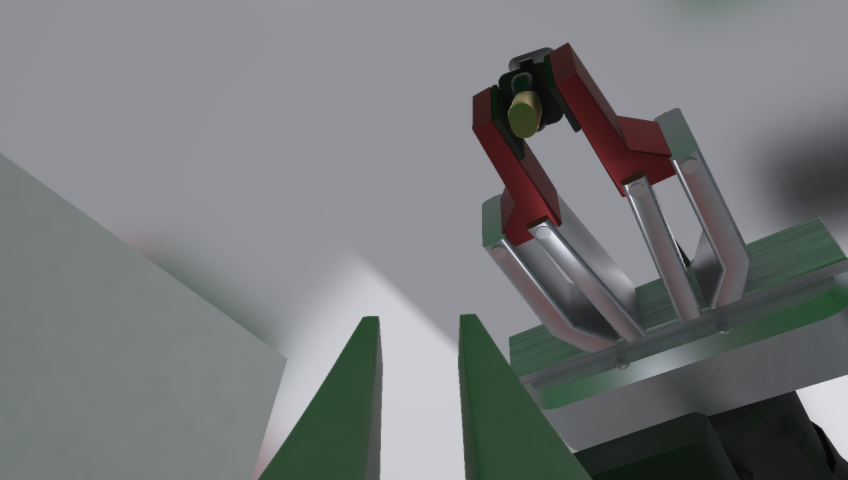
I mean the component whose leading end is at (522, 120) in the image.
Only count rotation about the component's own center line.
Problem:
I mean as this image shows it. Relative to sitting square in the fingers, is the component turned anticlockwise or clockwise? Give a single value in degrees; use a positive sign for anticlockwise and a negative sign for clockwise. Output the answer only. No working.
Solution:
-12
